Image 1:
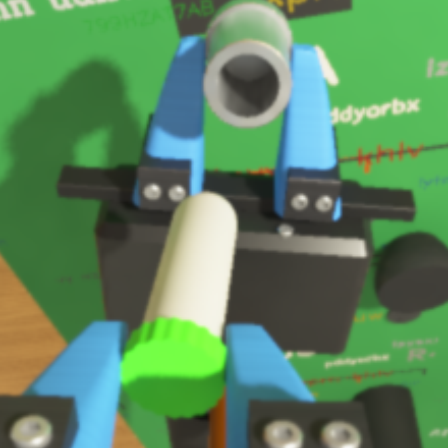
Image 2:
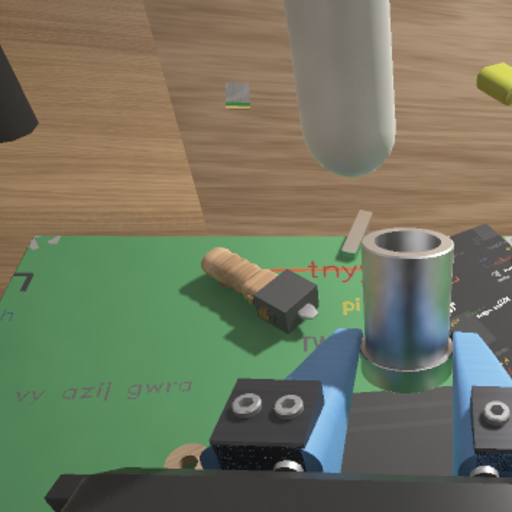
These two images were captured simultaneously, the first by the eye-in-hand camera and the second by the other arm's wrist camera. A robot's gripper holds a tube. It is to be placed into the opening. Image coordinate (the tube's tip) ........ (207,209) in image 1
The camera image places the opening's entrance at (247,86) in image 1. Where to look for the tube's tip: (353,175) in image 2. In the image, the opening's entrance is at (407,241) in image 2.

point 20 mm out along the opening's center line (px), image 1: (246,115)
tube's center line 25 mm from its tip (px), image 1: (196,261)
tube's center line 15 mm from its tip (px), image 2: (345,83)
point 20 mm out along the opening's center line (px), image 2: (408,157)
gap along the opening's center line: 20.6 mm
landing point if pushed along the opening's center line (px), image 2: (358,279)
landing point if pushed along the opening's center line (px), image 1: (211,174)
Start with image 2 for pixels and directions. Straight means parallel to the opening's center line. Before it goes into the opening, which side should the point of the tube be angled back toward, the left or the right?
It should be angled back toward the left.
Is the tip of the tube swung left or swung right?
It's swung right.
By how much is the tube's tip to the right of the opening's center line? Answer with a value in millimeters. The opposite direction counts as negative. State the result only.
-11.1
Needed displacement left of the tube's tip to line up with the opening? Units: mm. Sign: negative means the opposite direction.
-11.1
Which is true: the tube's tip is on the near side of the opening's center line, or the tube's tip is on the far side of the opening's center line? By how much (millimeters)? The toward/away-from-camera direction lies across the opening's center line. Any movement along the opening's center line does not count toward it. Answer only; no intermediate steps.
24.8 mm to the near side
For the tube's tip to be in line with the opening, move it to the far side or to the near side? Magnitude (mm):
24.8 mm to the far side
